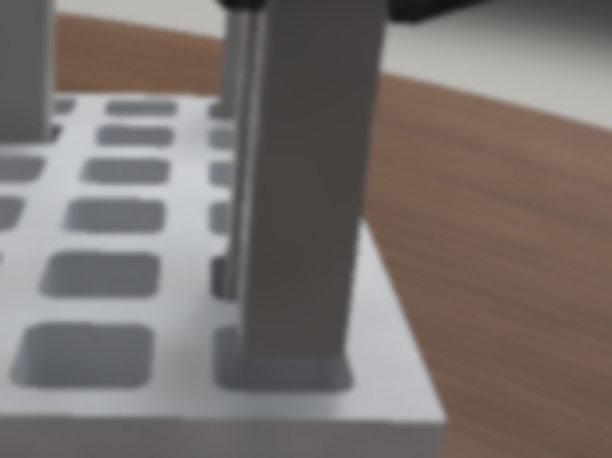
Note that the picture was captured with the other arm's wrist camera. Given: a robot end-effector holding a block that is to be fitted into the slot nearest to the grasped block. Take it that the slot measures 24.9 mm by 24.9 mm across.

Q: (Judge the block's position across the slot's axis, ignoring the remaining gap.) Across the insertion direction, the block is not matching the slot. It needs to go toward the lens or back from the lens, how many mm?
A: Back from the lens, 2 mm.

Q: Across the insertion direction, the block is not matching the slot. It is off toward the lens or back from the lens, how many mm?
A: Toward the lens, 2 mm.

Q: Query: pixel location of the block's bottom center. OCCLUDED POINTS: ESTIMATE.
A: [289, 332]

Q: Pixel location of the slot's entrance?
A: [280, 357]

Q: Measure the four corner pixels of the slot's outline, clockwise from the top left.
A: [210, 324], [340, 328], [358, 394], [212, 391]

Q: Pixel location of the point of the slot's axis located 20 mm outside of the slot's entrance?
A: [289, 255]

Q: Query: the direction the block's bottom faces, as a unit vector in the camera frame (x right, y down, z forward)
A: [-0.13, 0.84, 0.53]

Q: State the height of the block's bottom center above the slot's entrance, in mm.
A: 6

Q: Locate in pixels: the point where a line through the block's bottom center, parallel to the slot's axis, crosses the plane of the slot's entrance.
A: [286, 364]

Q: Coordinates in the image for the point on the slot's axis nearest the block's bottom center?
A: [283, 326]
